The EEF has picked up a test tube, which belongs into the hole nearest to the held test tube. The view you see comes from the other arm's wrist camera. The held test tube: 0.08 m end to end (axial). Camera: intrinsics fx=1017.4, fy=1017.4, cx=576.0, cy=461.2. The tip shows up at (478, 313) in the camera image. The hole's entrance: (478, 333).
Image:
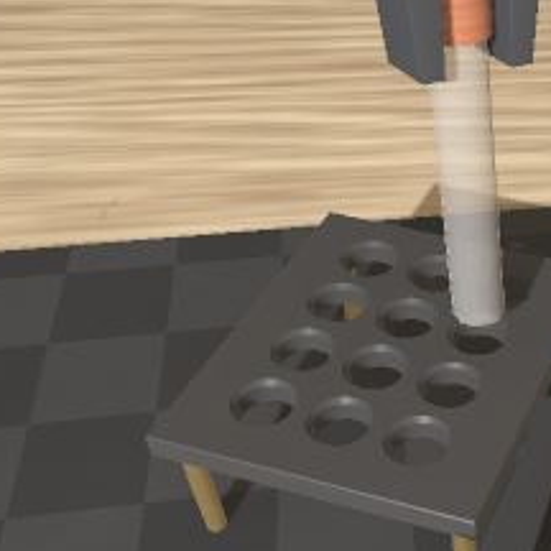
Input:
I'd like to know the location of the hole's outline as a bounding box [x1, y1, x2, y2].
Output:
[451, 316, 505, 351]
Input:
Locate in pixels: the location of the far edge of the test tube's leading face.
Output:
(478, 301)
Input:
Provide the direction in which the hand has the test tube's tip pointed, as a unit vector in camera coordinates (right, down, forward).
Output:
[0.01, 0.75, 0.66]
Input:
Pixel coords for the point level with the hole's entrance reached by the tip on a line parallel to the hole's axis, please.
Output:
(480, 335)
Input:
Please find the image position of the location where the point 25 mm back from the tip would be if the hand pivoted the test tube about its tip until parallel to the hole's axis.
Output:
(474, 226)
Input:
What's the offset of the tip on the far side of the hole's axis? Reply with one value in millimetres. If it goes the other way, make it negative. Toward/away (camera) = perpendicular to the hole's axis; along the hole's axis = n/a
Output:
-1
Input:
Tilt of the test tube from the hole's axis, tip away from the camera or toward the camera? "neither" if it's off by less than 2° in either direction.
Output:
Toward
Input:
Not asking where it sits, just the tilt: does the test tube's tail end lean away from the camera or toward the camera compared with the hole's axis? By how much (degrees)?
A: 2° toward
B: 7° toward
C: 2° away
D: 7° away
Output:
D
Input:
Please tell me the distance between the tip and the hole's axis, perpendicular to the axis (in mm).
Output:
1 mm
